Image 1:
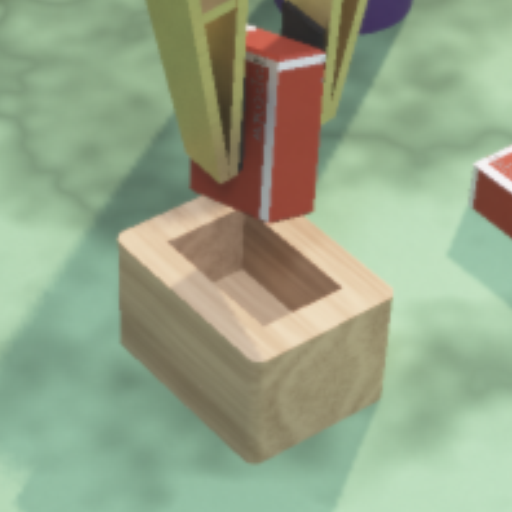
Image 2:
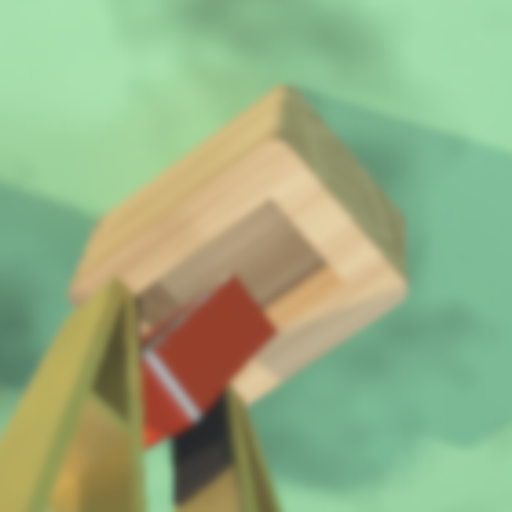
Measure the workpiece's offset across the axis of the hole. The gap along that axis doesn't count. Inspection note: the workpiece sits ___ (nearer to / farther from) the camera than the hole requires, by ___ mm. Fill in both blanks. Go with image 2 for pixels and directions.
Farther from, 1.2 mm

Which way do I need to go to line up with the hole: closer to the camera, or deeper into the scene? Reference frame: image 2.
Closer to the camera.

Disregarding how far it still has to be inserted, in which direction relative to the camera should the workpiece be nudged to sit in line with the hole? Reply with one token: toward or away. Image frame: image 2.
toward

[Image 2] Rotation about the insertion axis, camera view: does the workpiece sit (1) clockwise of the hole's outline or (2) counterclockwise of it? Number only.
2

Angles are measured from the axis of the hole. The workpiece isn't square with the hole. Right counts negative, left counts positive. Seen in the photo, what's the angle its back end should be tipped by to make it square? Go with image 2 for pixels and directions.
-19°

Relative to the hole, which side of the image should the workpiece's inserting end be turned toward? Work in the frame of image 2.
Left

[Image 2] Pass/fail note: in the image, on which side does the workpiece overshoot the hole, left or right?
Left

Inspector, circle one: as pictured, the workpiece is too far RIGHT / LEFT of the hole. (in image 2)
Left
